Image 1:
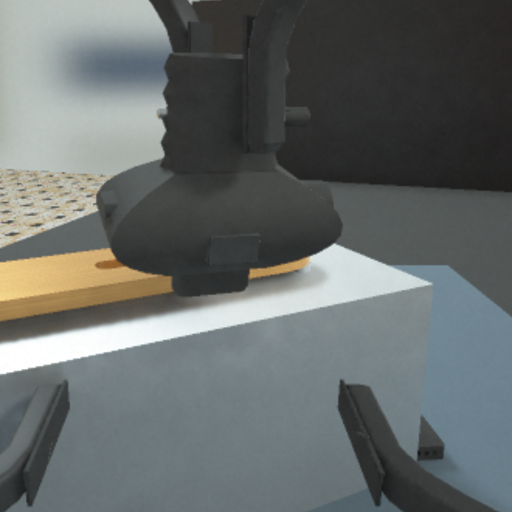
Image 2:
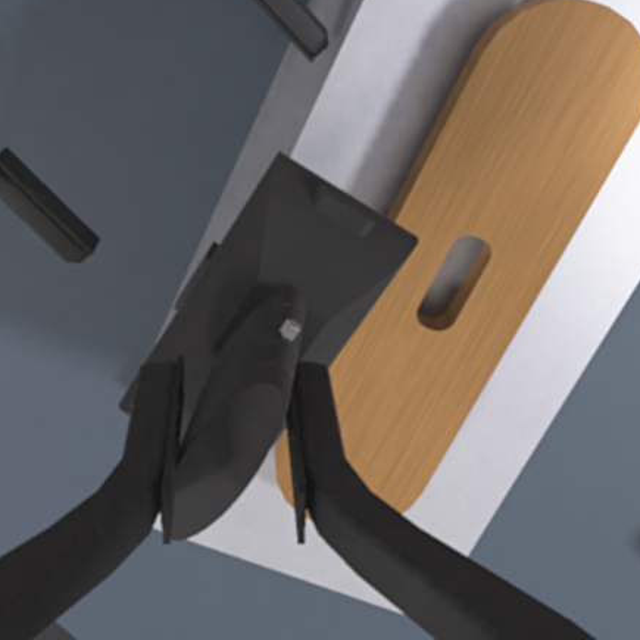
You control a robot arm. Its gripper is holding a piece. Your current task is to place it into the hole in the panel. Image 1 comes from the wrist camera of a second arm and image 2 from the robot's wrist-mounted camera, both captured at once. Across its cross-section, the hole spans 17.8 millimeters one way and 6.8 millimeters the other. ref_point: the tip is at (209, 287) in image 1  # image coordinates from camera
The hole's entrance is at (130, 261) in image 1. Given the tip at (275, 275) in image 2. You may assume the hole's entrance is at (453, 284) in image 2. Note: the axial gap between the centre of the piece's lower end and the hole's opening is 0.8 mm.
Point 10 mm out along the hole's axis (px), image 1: (128, 223)
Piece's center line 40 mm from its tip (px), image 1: (225, 101)
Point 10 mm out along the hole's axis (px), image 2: (470, 316)
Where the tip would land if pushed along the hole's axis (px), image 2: (275, 272)
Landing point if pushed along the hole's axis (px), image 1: (209, 291)
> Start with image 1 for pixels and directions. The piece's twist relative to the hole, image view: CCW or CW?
CW
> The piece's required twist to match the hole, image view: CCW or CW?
CCW
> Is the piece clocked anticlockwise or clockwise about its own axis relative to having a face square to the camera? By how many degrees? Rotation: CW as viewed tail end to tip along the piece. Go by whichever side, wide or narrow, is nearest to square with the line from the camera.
Anticlockwise, 20 degrees
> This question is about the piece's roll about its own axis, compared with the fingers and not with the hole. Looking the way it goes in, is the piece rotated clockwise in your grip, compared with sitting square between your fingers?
Yes
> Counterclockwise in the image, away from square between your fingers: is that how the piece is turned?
No
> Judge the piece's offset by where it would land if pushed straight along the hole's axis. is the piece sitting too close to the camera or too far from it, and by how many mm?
too close to the camera, 22 mm
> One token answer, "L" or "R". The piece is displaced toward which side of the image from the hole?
R
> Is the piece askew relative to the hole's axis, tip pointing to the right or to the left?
Left
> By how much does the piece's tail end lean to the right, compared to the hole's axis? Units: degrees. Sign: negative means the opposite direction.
4
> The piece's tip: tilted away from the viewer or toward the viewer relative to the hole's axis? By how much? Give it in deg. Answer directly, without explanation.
Away, 10 degrees
